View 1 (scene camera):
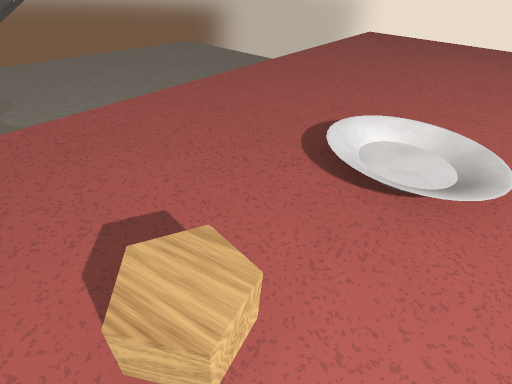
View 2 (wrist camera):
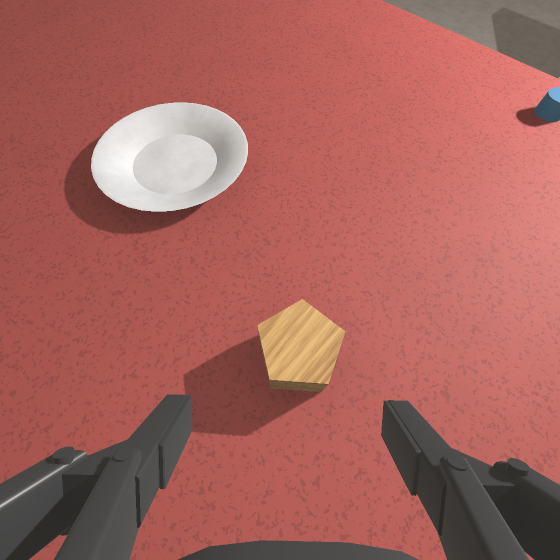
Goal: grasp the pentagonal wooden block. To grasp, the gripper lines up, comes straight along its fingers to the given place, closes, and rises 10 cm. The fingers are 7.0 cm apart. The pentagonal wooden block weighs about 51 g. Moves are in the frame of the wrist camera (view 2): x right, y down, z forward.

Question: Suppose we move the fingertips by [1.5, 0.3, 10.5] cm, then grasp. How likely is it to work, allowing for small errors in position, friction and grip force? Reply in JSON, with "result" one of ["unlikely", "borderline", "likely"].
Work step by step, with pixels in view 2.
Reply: Open fingertips: [254, 354] and [354, 357]
Their height above the table: 2.3 cm
Way in: clear.
The fingers overlap it by 1.9 cm from their tips.
Width at the pads: 5.3 cm
Once gripped, the pads press on it about 20° from head-on.
Weight: about 51 g
Center of mass: [298, 349]
The pads can hold that.
Answer: {"result": "likely"}

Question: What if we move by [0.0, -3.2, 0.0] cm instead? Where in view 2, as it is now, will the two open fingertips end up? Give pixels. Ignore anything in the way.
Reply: [192, 327] and [382, 332]

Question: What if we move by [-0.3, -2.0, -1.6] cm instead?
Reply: [169, 371] and [388, 377]
